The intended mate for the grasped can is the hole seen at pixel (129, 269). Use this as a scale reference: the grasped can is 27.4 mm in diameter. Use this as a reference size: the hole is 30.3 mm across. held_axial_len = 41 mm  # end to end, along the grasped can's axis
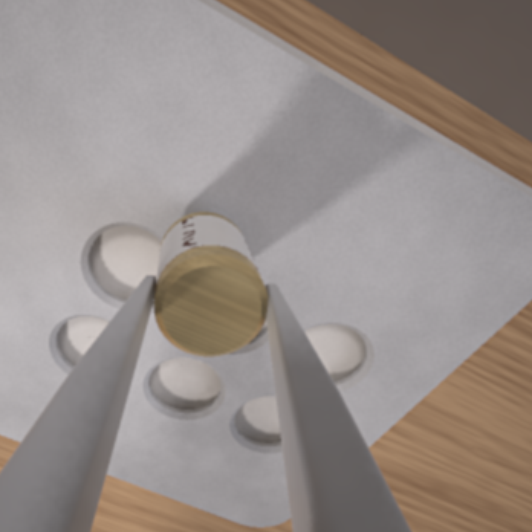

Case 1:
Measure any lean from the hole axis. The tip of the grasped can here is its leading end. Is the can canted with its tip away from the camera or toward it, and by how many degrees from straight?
Tip away from the camera, 6°
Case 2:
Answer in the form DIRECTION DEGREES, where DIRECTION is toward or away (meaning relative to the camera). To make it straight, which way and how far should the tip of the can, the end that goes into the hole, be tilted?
toward 6
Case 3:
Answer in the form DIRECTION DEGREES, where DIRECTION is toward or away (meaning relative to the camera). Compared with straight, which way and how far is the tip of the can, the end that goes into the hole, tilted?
away 6
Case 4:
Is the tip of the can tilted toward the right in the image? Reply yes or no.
no
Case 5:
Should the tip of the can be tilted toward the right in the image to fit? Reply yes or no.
yes
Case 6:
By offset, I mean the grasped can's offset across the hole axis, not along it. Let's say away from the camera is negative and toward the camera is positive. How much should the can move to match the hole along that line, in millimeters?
-16.6 mm
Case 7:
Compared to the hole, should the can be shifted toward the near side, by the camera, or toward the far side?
Toward the far side, 16.6 mm.
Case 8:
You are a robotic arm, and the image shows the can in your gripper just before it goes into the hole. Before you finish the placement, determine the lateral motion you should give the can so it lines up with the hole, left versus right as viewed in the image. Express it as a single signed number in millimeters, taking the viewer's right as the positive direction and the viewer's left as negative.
-21.9 mm
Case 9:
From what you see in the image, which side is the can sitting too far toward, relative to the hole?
The right
